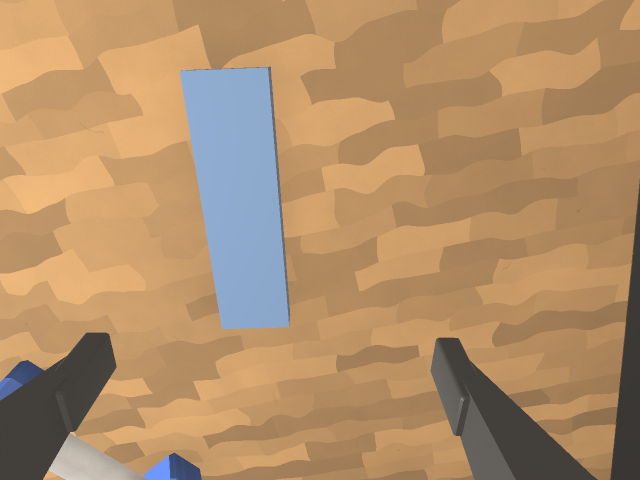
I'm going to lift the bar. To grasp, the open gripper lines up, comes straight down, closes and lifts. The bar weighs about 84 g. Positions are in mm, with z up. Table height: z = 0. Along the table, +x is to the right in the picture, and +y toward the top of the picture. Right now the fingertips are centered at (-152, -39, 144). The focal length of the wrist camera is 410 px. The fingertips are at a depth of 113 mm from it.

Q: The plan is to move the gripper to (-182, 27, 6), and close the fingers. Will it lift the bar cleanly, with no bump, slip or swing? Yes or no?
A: Yes

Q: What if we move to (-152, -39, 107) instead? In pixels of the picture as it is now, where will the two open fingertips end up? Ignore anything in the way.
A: (161, 281) and (405, 285)

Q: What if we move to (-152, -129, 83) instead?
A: (205, 414) and (381, 416)

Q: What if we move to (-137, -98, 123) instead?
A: (209, 435) and (439, 437)

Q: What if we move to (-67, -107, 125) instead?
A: (394, 456) and (619, 458)

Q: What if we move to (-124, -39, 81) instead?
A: (249, 250) and (460, 254)

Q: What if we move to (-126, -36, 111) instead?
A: (231, 279) and (484, 284)
